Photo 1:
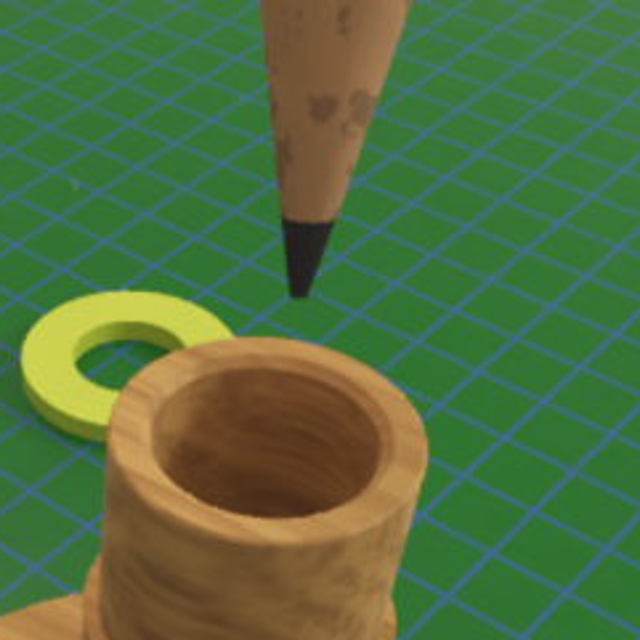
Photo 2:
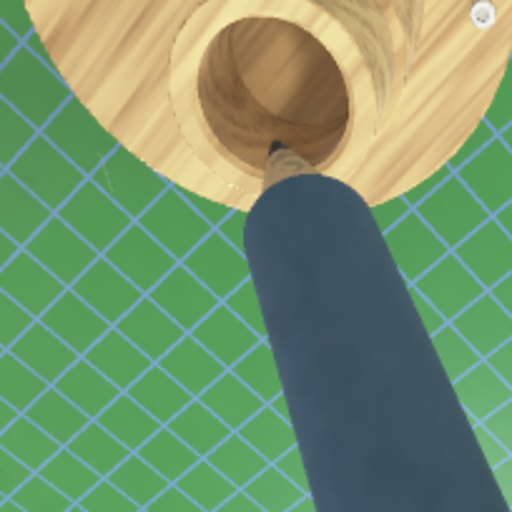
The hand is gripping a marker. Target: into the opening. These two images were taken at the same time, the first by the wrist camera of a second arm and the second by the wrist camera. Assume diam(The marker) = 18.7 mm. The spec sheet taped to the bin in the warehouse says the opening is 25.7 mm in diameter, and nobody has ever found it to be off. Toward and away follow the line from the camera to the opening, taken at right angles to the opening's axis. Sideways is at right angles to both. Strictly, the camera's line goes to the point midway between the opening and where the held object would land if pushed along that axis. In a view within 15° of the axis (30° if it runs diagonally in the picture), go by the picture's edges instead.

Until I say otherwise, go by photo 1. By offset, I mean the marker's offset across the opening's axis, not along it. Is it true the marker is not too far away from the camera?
No
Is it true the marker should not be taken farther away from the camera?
Yes
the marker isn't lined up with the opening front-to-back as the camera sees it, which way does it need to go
forward, toward the camera
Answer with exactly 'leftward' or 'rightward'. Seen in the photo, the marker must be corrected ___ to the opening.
leftward
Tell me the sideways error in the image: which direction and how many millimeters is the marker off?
Right, 1.1 mm
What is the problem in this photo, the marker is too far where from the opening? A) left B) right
B
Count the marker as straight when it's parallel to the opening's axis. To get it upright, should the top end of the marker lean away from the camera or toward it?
toward
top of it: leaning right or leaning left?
left
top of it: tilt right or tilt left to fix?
right
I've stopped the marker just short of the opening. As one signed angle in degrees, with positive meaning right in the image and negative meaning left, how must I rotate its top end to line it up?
2.6°
